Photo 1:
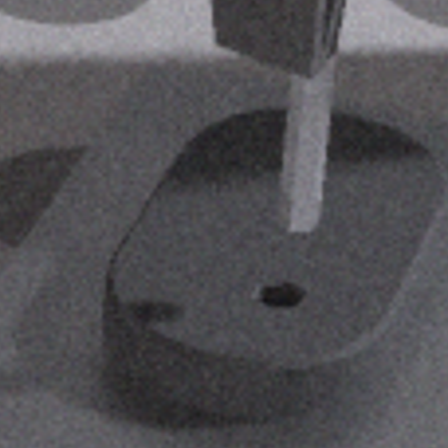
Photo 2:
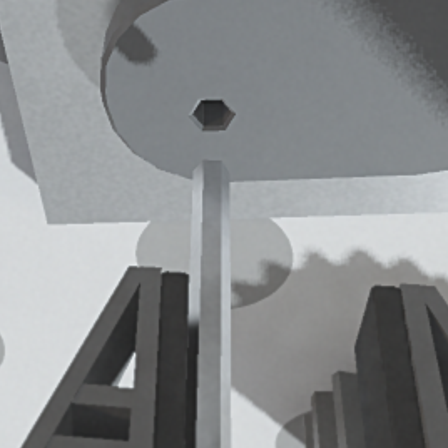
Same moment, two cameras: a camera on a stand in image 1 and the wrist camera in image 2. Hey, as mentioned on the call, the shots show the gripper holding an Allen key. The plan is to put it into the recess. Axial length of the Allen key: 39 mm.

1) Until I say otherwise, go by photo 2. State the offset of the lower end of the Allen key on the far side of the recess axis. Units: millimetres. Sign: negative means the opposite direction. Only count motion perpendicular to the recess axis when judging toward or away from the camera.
1.1
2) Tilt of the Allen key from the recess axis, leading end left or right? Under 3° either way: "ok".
ok
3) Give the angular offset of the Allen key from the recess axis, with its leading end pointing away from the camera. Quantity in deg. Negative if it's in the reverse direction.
0
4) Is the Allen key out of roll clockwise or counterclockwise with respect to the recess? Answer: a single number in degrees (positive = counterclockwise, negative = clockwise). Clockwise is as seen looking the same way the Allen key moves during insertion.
-8
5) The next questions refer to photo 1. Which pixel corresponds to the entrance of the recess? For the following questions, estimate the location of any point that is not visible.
(278, 293)
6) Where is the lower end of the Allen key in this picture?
(297, 224)
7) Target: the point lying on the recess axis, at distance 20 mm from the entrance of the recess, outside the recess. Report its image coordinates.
(297, 101)
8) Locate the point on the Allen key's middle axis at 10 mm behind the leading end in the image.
(307, 126)
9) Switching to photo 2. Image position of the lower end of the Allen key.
(211, 170)
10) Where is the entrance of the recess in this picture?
(211, 115)
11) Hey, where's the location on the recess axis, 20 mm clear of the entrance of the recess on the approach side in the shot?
(209, 250)
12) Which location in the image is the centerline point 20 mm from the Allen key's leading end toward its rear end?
(209, 324)
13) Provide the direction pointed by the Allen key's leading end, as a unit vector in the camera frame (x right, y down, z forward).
[0.12, -0.63, 0.77]
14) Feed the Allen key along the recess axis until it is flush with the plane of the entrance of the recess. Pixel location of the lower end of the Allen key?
(212, 123)
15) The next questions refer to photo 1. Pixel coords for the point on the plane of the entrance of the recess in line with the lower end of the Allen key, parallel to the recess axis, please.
(290, 296)
